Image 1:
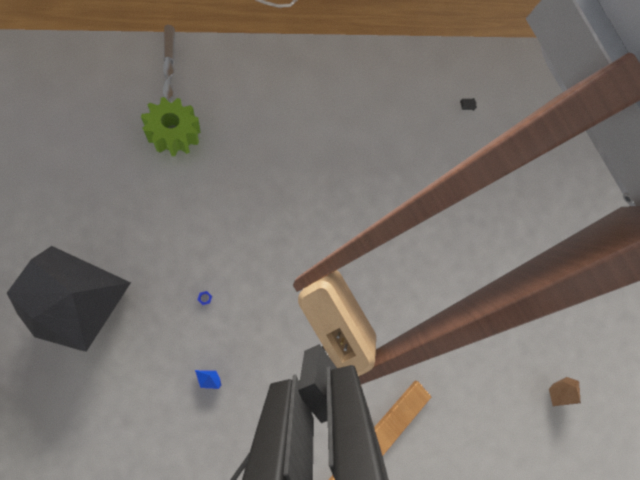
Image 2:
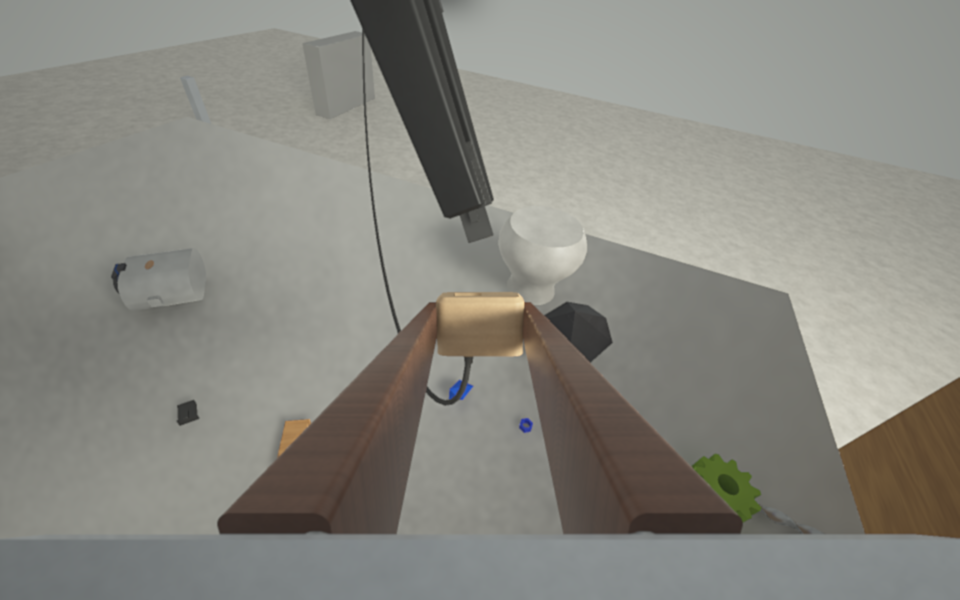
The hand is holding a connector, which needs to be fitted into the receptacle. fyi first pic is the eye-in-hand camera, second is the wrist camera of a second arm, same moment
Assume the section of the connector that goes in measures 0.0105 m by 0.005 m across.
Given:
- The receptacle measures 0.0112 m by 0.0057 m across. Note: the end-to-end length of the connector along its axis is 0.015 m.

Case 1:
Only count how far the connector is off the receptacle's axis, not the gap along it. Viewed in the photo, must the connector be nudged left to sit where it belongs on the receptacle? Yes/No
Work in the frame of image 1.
No
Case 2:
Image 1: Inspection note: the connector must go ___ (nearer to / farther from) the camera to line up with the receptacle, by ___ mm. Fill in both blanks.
Farther from, 3.6 mm
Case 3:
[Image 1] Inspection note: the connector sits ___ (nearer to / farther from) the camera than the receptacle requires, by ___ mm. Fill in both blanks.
Nearer to, 3.6 mm
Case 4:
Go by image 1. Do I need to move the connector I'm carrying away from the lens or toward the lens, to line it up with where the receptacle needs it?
I need to move it away from the lens.
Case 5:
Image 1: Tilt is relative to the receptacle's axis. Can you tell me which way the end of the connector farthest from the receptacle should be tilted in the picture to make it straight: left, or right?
Left
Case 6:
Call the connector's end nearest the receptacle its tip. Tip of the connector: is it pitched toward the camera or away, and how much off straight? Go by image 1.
Toward, 14°
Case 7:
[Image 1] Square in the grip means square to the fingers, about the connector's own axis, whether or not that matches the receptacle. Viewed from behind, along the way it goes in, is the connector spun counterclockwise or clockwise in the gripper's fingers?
counterclockwise
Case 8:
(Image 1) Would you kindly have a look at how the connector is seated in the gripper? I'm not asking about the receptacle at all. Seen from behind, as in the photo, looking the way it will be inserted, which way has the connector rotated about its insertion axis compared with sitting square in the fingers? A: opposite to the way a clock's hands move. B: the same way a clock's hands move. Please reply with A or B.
A
